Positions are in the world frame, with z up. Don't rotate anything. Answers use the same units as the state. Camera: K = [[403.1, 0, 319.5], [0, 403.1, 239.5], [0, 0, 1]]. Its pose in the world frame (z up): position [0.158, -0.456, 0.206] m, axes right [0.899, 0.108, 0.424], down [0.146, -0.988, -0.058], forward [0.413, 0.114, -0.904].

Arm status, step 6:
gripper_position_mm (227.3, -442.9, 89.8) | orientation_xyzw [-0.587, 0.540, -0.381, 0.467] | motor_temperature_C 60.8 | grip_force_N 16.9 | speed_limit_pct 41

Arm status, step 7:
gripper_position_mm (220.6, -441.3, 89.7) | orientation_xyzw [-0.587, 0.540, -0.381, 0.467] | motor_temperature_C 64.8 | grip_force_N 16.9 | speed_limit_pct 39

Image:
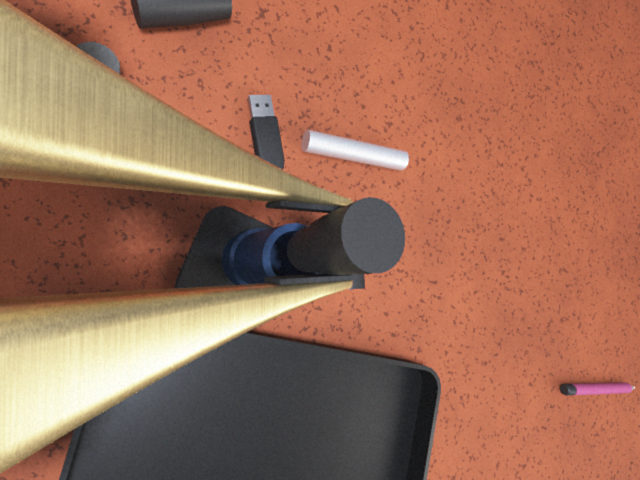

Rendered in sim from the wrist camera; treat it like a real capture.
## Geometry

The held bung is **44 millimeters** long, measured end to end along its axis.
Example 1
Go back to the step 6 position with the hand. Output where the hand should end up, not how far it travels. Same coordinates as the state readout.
(227.3, -442.9, 89.8)
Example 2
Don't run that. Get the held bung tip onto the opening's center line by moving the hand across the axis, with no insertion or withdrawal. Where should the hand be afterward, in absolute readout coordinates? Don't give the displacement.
(218.2, -444.1, 89.7)
